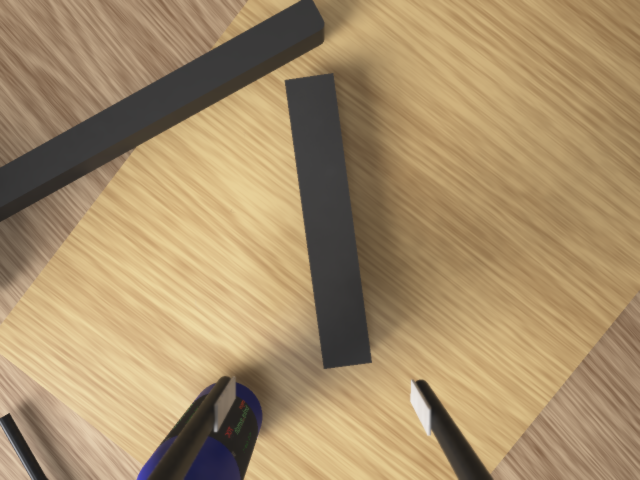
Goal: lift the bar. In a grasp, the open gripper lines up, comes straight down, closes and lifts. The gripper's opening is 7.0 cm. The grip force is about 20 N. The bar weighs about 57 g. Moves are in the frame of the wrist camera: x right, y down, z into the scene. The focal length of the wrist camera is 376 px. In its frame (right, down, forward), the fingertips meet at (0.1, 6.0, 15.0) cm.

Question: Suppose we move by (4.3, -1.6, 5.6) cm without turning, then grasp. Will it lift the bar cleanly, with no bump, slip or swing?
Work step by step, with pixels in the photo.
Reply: Open fingertips: (335, 318) and (464, 320)
Their height above the table: 0.8 cm
Way in: a finger hits the bar at (334, 329).
Answer: No

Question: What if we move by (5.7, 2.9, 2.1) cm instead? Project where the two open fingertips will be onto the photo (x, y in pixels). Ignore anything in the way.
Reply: (369, 432) and (523, 435)

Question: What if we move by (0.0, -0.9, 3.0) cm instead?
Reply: (249, 343) and (395, 345)
